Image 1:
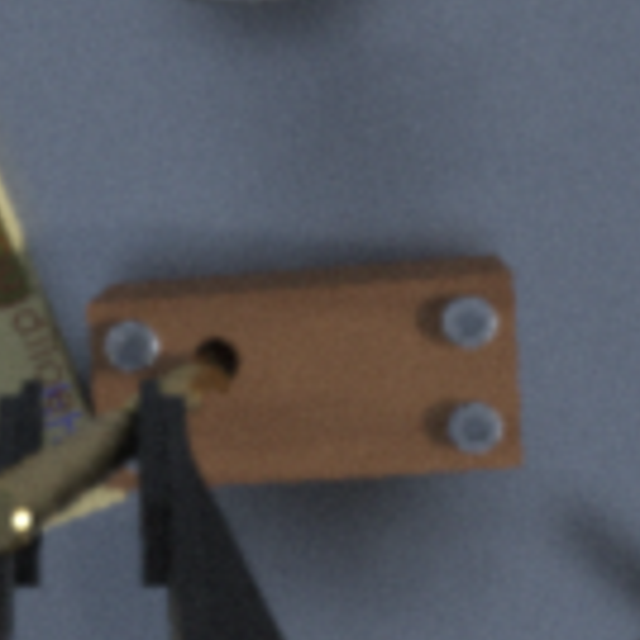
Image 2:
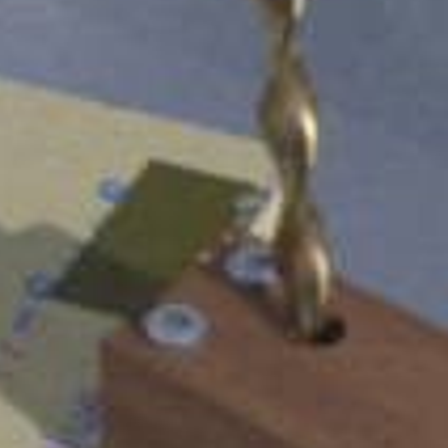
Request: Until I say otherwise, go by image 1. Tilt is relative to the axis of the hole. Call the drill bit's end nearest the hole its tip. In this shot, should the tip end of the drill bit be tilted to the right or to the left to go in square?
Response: It should be tilted to the left.

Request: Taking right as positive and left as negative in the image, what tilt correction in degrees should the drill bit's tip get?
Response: -9°

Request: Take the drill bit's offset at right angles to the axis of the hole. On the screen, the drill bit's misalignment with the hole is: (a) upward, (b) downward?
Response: (b) downward
